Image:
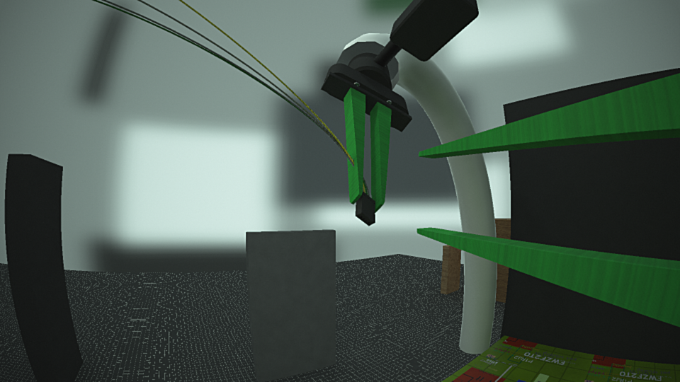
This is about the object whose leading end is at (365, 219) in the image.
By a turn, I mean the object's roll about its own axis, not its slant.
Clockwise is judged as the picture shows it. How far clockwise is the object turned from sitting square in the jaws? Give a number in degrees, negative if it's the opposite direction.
17.2

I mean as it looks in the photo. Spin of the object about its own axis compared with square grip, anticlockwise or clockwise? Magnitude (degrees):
Clockwise, 17.2 deg

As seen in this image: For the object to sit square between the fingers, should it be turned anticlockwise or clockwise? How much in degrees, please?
Anticlockwise, 17.2 deg

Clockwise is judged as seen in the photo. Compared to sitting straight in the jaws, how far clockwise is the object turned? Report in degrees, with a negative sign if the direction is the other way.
17.2
